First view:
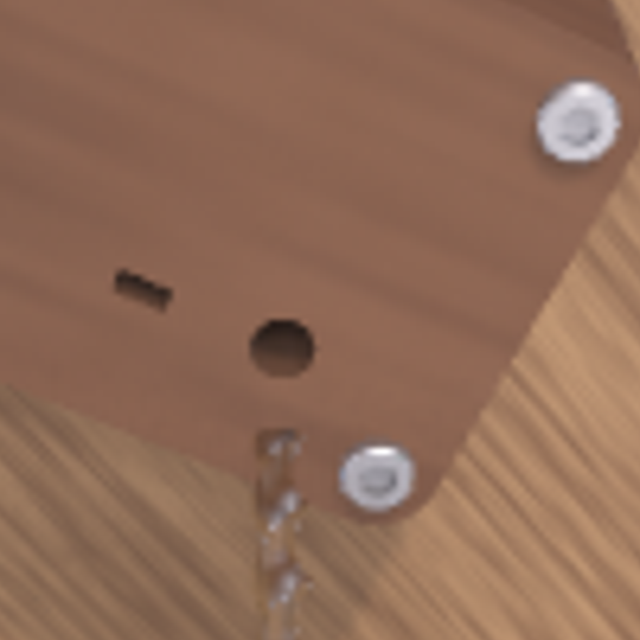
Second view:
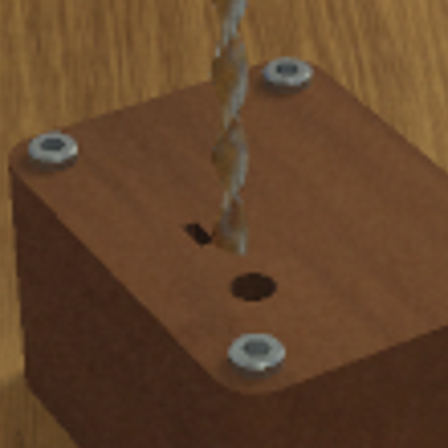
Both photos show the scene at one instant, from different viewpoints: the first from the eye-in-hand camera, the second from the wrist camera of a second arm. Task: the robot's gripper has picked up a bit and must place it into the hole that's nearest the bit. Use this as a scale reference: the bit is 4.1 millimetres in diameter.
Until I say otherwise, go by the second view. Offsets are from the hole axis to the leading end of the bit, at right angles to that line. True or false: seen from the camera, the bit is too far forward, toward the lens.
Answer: True
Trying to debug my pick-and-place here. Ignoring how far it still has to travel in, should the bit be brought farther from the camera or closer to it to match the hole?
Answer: Farther
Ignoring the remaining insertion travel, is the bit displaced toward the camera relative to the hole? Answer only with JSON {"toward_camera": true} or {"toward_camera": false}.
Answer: {"toward_camera": true}
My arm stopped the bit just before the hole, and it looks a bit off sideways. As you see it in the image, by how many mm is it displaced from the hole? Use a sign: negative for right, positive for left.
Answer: +2.4 mm
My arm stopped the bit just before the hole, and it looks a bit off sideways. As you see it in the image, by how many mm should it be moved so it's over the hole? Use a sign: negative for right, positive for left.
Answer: -2.4 mm
